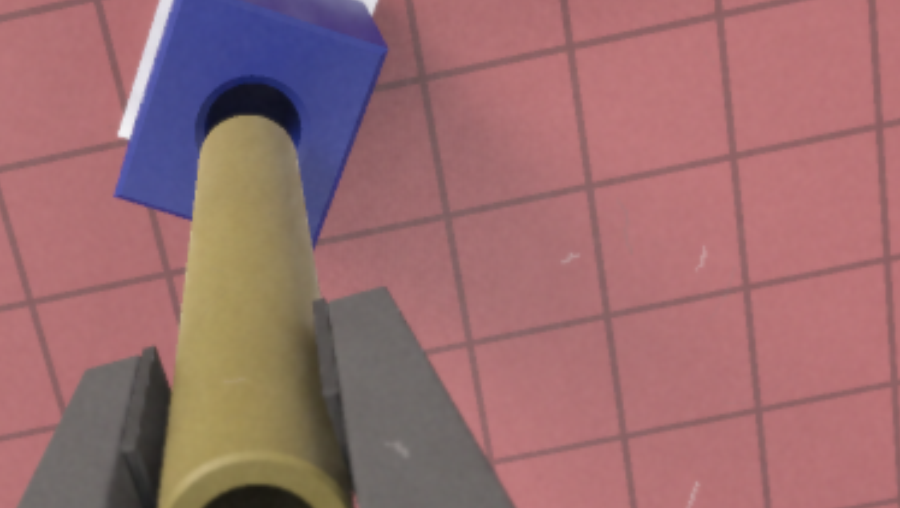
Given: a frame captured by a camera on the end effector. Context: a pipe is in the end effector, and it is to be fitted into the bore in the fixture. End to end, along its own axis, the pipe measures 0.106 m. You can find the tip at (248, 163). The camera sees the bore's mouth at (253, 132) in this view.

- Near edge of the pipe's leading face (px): (246, 115)
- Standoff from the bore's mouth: 5.5 mm
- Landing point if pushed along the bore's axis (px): (248, 152)
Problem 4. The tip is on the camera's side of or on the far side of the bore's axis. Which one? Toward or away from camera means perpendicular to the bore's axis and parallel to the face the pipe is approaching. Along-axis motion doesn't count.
Far side
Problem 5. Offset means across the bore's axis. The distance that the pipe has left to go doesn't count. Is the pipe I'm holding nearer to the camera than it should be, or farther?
It's farther than it should be.
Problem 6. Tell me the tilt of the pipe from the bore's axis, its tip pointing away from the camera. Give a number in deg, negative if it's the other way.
2
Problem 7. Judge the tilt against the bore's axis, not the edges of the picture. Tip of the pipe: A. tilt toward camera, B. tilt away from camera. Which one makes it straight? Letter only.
A
